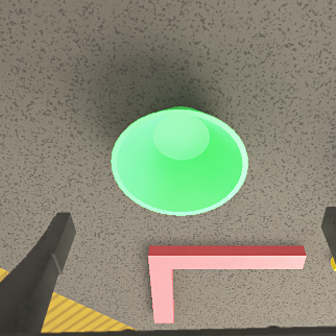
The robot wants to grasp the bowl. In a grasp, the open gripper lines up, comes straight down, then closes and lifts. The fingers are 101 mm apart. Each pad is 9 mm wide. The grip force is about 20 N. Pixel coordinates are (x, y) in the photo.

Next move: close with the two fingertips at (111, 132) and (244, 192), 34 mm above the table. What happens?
It's held firmly, and lifts cleanly.
